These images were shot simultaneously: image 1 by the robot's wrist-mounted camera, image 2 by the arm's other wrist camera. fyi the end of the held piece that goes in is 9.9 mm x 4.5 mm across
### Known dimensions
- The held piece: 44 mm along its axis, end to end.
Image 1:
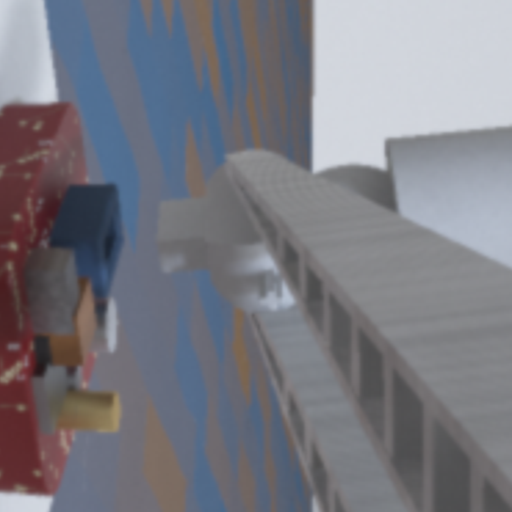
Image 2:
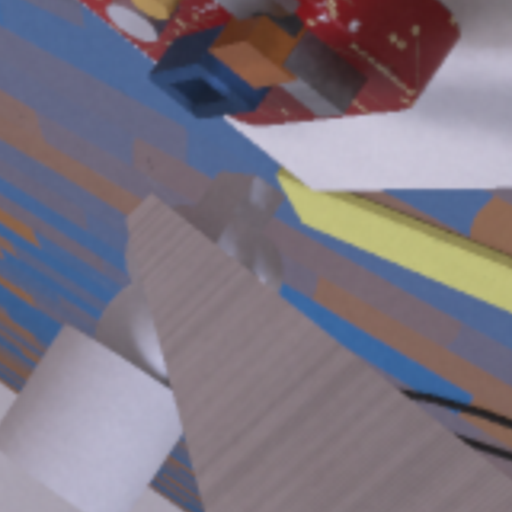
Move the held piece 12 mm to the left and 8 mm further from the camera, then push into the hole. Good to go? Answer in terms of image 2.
No. Swing the held piece's rear end 5.6 degrees nearer to the camera, pivoting on its tip. Then make that move, and slide it straight in.
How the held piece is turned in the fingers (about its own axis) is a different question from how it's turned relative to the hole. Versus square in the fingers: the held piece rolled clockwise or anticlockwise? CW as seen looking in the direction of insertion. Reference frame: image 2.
anticlockwise
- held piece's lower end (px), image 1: [160, 236]
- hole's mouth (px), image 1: [113, 240]
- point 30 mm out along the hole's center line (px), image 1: [350, 242]
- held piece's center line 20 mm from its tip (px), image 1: [333, 221]
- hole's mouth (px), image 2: [197, 95]
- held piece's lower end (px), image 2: [252, 182]
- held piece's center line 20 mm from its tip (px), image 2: [160, 320]
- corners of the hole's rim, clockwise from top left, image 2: [166, 87], [202, 80], [230, 103], [193, 108]
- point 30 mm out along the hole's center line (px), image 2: [65, 279]
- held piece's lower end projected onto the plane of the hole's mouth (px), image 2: [291, 126]
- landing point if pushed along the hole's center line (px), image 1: [91, 235]
